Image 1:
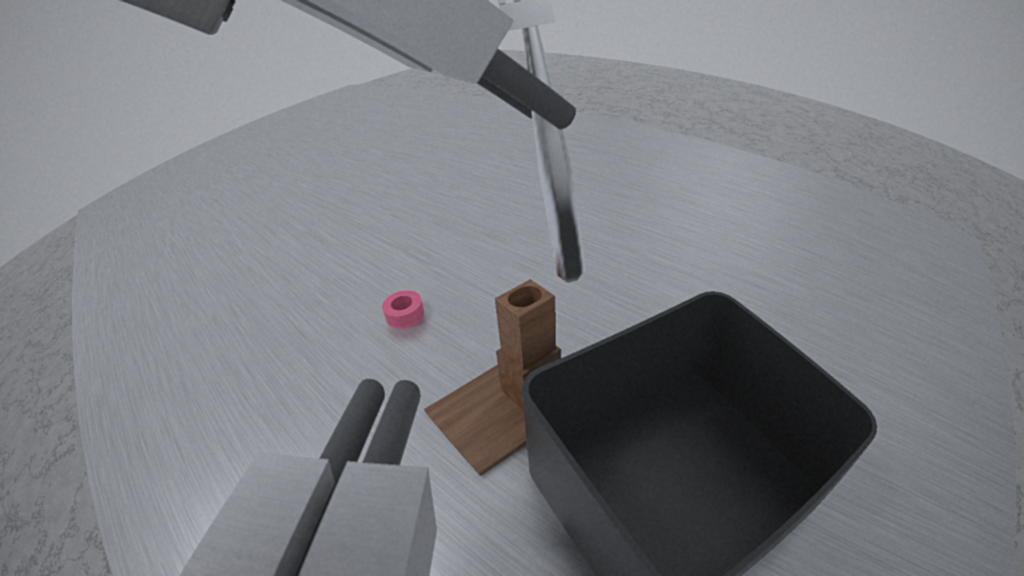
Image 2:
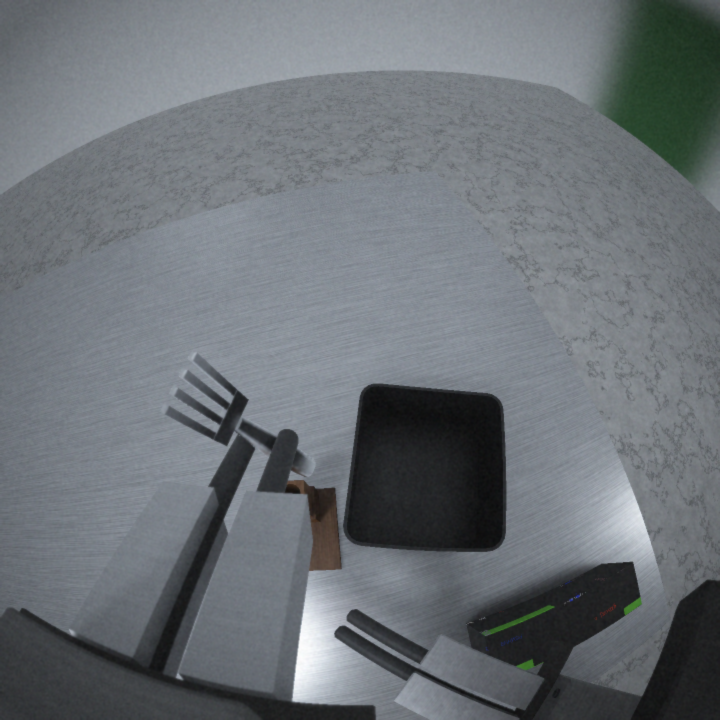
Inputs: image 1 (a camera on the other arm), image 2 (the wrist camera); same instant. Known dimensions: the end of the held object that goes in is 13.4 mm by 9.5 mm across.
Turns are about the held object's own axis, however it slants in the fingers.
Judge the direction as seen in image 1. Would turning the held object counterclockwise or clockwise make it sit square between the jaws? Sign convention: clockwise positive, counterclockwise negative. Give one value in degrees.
-21
